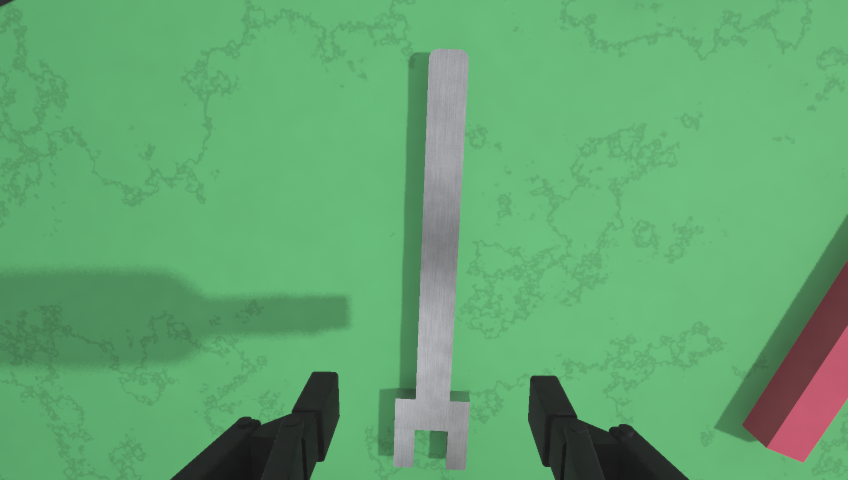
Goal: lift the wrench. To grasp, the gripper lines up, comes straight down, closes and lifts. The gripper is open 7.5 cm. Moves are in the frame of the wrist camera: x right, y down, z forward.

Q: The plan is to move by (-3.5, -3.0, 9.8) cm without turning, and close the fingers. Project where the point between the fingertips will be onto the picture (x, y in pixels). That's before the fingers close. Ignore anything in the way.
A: (372, 293)

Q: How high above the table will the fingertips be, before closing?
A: 0.6 cm

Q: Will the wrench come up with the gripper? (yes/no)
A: no

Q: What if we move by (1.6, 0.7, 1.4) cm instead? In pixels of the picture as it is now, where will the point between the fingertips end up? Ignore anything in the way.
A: (469, 403)

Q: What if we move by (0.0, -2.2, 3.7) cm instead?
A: (431, 325)

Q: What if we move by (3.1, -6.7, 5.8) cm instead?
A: (490, 231)

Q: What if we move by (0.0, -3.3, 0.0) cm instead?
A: (433, 313)

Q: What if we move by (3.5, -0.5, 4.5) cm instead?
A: (503, 356)

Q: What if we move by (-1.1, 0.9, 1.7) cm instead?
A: (407, 405)
